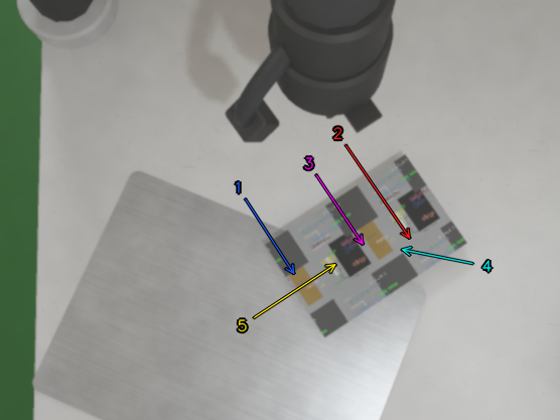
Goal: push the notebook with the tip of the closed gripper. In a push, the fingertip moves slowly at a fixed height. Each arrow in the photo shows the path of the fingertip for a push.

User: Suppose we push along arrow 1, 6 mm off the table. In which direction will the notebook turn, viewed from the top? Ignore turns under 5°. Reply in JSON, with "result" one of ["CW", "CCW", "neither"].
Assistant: {"result": "CCW"}

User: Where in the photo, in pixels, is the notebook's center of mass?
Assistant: (365, 244)

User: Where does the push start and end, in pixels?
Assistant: From (245, 199) to (293, 273)
